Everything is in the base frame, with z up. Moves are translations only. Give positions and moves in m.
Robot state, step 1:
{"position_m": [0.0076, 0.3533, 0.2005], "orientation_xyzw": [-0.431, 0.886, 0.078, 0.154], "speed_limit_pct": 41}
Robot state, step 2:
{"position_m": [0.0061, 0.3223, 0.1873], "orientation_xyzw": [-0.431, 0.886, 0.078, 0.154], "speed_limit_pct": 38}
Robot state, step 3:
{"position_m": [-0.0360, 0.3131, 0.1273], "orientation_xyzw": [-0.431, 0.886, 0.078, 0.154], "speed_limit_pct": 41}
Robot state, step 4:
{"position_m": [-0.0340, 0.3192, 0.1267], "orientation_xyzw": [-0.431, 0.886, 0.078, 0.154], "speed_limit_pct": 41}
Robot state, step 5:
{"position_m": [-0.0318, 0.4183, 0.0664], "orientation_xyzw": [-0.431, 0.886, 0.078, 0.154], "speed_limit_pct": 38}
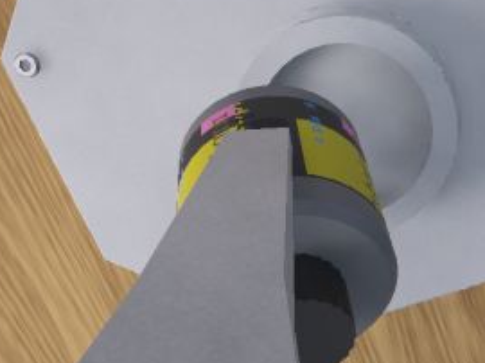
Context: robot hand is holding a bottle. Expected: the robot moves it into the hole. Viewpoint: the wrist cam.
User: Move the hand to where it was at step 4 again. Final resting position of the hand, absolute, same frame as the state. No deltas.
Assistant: [-0.0340, 0.3192, 0.1267]
